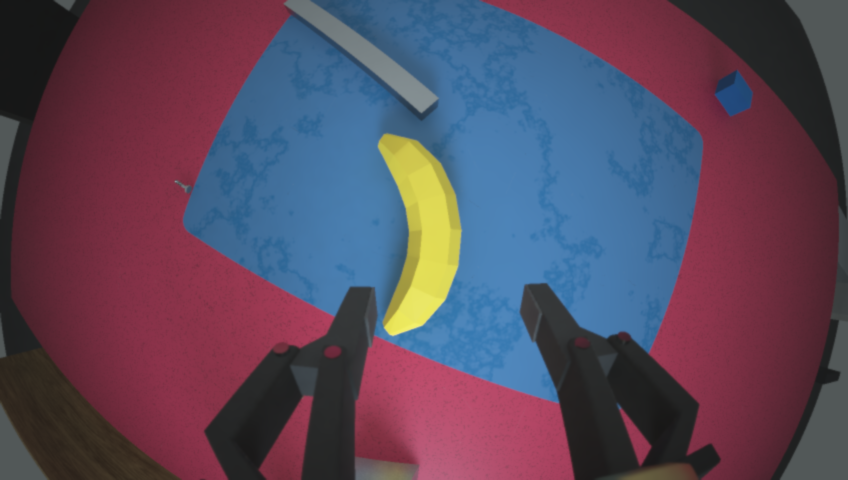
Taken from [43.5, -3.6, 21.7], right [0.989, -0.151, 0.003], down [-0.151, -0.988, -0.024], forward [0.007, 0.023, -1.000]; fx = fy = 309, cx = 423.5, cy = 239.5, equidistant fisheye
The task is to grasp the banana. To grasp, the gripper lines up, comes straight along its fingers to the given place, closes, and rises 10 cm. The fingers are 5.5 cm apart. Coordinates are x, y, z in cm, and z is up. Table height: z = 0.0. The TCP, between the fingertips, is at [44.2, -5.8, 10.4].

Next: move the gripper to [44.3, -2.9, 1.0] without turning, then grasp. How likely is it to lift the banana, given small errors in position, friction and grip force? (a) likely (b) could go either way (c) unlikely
a

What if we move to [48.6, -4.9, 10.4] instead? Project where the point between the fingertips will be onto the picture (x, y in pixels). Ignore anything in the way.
[556, 258]

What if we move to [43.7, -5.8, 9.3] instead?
[435, 299]

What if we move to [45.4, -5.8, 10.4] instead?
[483, 295]

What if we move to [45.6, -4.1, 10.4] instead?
[480, 249]

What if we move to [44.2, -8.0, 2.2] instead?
[444, 313]

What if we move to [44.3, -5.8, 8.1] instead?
[448, 292]

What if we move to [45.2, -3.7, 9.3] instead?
[464, 241]

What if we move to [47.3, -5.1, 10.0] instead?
[524, 268]
